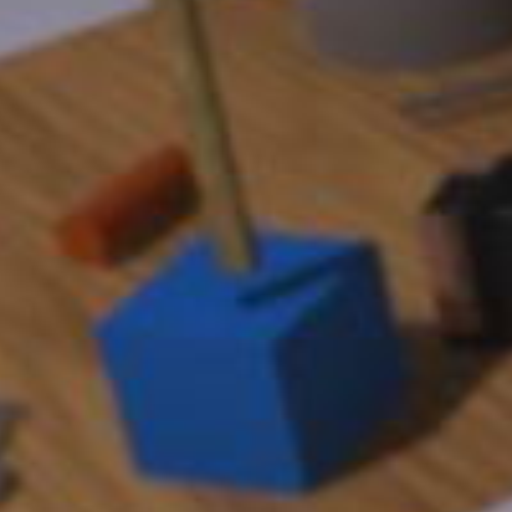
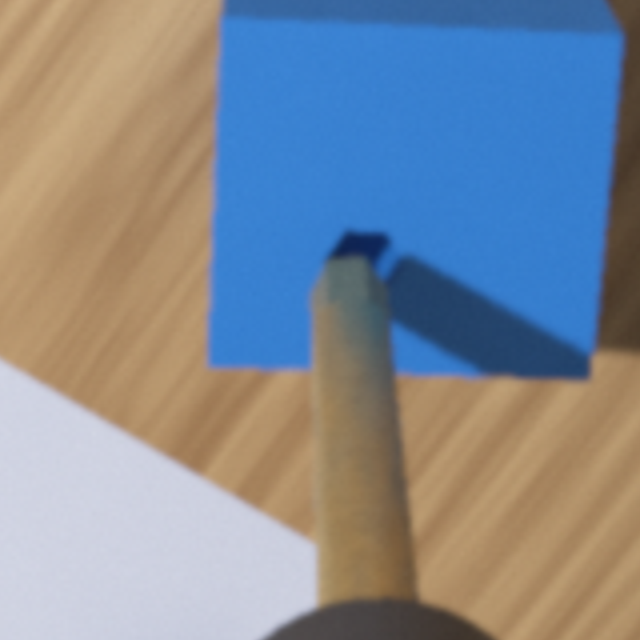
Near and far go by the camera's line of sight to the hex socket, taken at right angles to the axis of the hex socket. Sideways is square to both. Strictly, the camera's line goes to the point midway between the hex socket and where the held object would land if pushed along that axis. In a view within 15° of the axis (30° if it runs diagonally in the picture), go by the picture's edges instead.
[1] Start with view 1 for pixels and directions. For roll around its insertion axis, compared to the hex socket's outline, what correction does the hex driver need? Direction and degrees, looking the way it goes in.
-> Clockwise 9°
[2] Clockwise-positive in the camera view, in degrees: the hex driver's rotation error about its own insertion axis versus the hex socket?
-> -9°
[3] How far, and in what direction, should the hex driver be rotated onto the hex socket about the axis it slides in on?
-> 9 degrees clockwise
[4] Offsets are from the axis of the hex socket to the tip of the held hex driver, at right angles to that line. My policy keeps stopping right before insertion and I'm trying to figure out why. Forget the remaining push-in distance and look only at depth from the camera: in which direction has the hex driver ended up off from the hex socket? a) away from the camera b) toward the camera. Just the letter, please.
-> b
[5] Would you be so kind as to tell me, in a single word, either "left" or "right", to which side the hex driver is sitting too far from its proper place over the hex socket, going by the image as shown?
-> left
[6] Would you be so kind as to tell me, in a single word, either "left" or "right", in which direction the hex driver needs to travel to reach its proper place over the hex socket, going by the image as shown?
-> right
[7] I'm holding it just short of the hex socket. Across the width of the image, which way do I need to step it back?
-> To the right.
